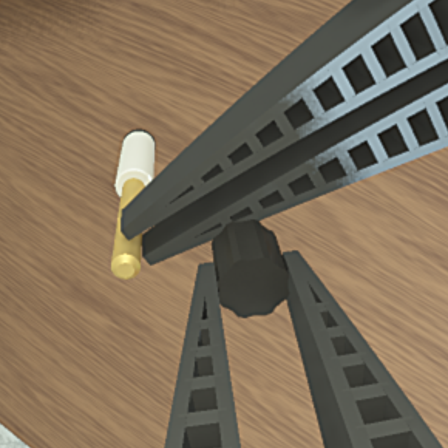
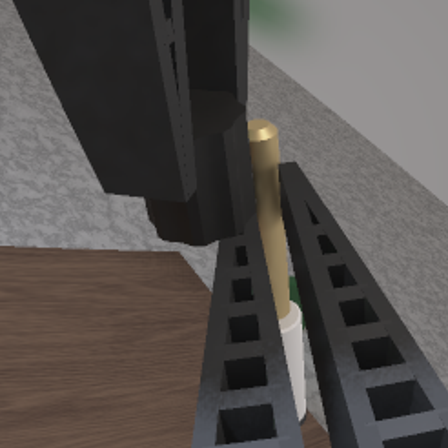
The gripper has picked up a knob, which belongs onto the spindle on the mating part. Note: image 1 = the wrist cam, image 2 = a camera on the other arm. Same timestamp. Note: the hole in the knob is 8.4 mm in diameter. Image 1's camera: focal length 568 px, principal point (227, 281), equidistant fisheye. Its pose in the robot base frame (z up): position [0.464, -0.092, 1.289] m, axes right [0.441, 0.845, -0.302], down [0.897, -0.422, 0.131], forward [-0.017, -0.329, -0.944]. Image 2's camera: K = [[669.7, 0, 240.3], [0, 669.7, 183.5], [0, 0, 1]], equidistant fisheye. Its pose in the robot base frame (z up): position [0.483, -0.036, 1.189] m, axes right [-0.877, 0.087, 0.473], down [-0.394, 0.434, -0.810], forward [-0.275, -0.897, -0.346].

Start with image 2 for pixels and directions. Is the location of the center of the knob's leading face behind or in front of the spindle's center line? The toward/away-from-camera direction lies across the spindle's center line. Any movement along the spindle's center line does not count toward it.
In front

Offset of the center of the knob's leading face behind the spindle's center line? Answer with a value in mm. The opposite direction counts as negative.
-30.3

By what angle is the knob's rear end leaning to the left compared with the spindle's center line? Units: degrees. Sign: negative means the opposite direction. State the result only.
0

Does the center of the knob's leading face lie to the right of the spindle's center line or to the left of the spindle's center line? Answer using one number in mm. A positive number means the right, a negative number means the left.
-12.0

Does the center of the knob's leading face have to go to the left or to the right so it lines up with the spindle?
Right

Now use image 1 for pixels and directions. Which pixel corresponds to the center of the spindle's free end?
(125, 270)

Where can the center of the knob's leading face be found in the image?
(244, 247)

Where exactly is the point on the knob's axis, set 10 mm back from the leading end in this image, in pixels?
(249, 268)

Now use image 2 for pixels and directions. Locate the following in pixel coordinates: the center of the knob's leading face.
(202, 214)

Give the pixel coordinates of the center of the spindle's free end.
(257, 124)

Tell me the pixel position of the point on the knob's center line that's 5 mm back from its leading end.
(198, 189)

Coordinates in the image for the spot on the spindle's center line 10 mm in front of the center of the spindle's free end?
(253, 80)

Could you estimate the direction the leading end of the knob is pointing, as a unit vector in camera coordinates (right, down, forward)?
[0.10, 0.84, 0.54]

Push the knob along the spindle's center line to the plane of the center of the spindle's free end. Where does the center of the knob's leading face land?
(202, 216)

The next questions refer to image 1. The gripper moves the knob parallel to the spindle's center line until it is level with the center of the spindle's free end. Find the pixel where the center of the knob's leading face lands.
(244, 247)

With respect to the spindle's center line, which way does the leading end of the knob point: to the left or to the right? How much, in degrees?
0°
